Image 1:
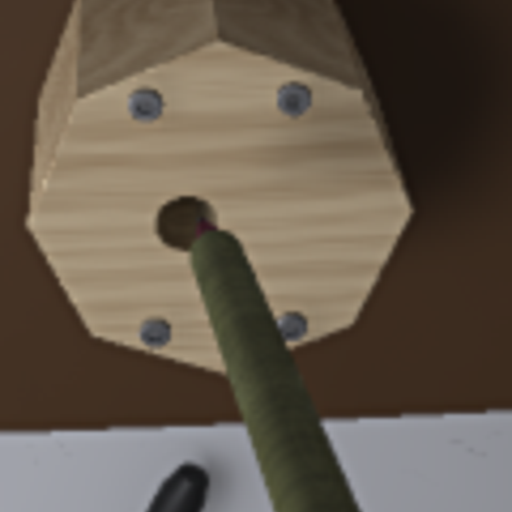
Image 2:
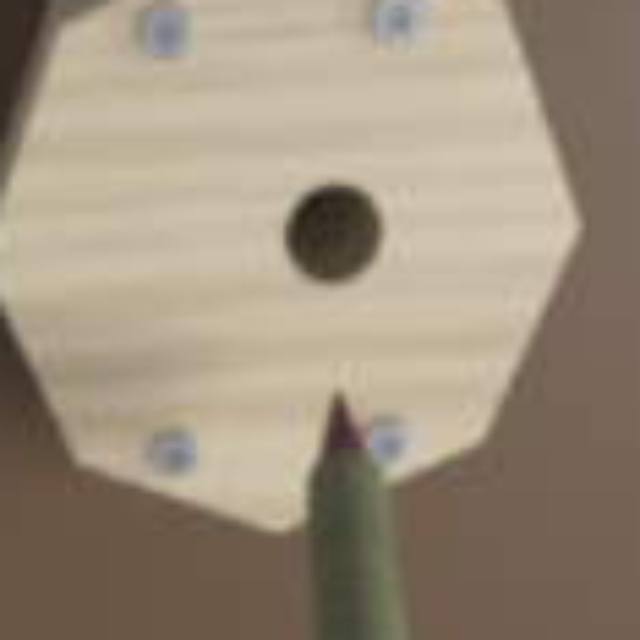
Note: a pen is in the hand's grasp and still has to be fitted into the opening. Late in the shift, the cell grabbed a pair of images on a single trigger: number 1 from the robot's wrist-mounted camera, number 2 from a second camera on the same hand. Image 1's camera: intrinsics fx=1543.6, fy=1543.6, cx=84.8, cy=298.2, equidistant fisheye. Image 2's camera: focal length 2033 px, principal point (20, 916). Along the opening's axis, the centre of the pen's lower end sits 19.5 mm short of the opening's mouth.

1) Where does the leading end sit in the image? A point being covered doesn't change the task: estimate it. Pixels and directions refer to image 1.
(201, 218)
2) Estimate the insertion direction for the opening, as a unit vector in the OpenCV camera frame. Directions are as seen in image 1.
[0.01, -0.56, 0.83]
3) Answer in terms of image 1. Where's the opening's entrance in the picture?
(186, 223)
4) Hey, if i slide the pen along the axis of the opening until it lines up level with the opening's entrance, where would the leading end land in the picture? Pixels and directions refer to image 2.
(315, 350)
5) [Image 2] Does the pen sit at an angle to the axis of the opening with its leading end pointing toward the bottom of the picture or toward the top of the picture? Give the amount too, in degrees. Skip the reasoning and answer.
13.8° up
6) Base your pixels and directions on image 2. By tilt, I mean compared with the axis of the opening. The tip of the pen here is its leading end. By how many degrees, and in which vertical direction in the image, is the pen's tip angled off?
13.8° up
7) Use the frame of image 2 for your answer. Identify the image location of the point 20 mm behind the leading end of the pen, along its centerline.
(346, 493)
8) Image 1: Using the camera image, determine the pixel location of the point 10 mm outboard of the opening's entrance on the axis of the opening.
(189, 254)
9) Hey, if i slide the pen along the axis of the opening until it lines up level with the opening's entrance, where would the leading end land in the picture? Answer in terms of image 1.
(195, 158)
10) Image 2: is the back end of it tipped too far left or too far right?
left
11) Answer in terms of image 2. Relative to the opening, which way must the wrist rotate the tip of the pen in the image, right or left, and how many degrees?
Left, 3.4 degrees
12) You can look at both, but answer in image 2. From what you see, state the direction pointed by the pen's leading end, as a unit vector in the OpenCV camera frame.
[0.07, -0.68, 0.73]
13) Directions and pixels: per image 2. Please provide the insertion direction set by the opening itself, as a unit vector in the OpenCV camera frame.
[0.01, -0.48, 0.88]
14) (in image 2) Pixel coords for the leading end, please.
(337, 394)
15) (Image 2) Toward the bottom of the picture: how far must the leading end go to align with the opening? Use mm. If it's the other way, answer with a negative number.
-12.8
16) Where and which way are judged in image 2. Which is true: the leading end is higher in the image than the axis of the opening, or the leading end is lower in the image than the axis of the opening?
lower
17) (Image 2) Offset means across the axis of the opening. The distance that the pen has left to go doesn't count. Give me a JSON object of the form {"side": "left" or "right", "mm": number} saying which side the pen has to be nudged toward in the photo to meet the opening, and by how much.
{"side": "right", "mm": 1.1}
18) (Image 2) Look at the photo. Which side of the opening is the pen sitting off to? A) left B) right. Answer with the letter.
A
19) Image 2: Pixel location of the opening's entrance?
(333, 234)
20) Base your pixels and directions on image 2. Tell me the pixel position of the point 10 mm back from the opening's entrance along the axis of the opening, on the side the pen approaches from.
(345, 252)
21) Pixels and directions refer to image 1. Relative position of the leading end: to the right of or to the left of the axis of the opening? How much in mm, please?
2.5 mm right
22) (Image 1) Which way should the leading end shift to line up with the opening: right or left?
left
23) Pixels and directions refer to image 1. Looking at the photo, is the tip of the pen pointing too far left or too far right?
It's pointing too far left.
